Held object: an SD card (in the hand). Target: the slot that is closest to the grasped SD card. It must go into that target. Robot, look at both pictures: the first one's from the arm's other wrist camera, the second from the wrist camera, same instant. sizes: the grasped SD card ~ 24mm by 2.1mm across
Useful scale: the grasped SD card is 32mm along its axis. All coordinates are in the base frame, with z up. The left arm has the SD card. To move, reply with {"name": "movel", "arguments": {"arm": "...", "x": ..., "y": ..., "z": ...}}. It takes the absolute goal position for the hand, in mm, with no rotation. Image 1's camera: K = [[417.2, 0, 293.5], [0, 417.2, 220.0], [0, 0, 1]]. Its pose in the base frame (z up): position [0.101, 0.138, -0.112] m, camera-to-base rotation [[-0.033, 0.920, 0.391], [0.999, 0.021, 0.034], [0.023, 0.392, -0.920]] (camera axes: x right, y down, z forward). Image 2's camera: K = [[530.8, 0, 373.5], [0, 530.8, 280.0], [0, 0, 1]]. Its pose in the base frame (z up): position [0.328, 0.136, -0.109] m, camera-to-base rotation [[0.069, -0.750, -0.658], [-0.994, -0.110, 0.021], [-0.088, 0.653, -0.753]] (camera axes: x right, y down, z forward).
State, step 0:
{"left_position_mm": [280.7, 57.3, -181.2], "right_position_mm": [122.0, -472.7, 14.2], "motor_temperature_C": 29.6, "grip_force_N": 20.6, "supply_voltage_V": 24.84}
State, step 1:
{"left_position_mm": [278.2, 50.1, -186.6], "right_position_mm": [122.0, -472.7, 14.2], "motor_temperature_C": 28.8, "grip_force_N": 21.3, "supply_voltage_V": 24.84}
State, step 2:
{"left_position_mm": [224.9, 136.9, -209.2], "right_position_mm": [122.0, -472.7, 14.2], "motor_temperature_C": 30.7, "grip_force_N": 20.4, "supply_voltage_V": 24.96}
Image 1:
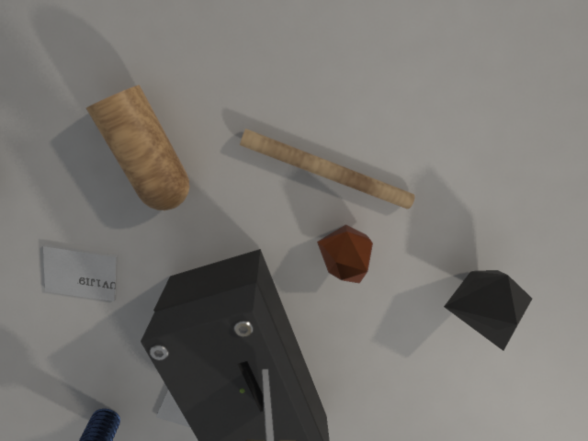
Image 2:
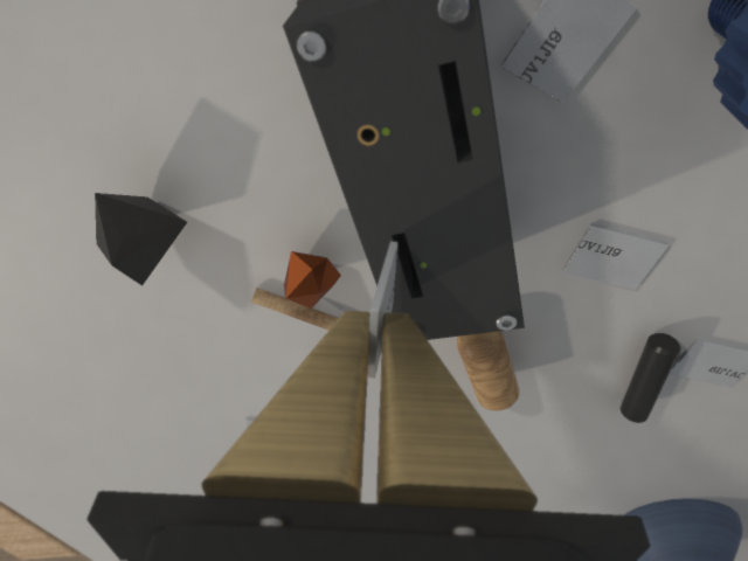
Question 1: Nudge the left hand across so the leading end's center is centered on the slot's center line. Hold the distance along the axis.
{"name": "movel", "arguments": {"arm": "left", "x": 225.9, "y": 132.1, "z": -209.2}}
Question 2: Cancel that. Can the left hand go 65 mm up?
{"name": "movel", "arguments": {"arm": "left", "x": 224.9, "y": 136.9, "z": -144.2}}
